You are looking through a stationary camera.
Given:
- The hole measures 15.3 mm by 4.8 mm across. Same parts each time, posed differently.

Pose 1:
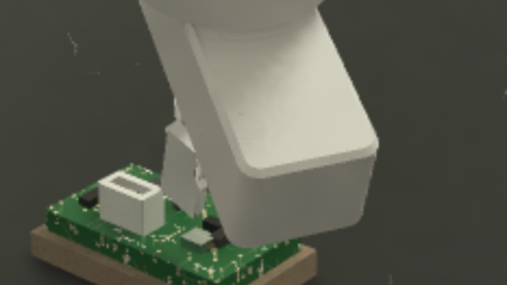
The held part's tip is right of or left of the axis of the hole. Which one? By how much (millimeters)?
Right, 15.9 mm
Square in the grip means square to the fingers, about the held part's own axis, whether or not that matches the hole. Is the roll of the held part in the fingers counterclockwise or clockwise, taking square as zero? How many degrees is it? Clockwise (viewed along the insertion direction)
Counterclockwise, 28 degrees
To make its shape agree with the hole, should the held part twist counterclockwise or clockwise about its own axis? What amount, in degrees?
Counterclockwise, 2 degrees
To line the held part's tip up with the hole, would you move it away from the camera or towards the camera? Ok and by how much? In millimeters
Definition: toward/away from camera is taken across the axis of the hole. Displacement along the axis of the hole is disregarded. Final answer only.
Away, 21.8 mm

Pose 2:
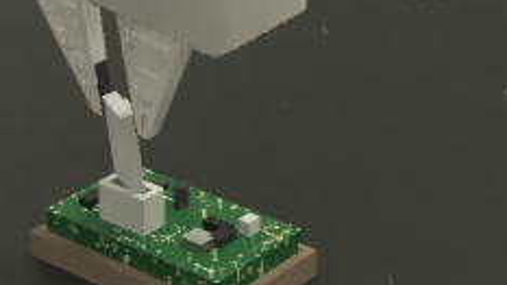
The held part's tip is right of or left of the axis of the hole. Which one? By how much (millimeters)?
0.0 mm
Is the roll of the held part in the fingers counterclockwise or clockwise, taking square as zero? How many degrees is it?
Clockwise, 16 degrees
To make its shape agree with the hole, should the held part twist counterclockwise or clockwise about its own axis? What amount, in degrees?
Counterclockwise, 23 degrees
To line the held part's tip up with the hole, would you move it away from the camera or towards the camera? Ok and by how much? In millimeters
0.0 mm
